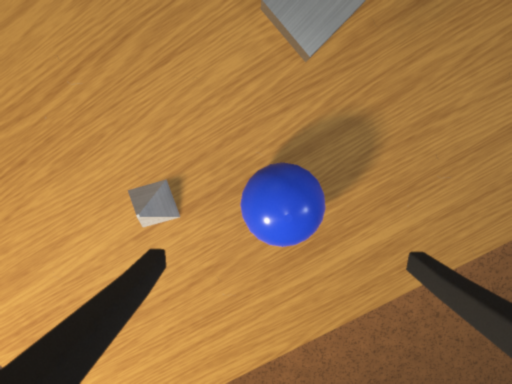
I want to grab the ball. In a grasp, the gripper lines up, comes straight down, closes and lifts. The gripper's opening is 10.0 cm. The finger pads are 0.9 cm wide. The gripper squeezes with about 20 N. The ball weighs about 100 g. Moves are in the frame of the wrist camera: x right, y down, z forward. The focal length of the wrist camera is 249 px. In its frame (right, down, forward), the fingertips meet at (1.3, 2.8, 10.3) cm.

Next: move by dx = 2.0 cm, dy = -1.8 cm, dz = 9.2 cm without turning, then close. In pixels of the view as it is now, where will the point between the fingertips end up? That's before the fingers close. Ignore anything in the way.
(298, 205)

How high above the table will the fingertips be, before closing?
4.8 cm

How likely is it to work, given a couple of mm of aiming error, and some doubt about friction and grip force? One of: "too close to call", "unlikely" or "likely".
too close to call

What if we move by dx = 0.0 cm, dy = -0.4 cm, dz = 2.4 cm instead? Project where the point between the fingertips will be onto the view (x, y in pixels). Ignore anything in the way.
(281, 238)

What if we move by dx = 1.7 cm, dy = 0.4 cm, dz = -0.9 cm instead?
(335, 276)

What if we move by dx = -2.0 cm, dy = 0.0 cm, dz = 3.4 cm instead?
(242, 243)

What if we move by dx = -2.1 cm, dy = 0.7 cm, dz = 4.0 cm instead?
(242, 252)
